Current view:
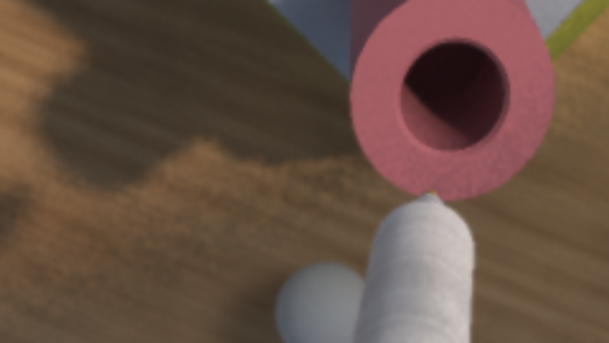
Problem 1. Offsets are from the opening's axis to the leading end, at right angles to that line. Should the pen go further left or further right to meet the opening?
right
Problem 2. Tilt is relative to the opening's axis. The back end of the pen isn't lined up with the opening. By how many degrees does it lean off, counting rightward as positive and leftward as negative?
-6°
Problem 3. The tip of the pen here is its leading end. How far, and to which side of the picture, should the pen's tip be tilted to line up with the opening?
6° to the left
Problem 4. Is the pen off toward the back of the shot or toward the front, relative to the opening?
Toward the back
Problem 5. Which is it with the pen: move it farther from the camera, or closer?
Move it closer to the camera, 3.6 mm.
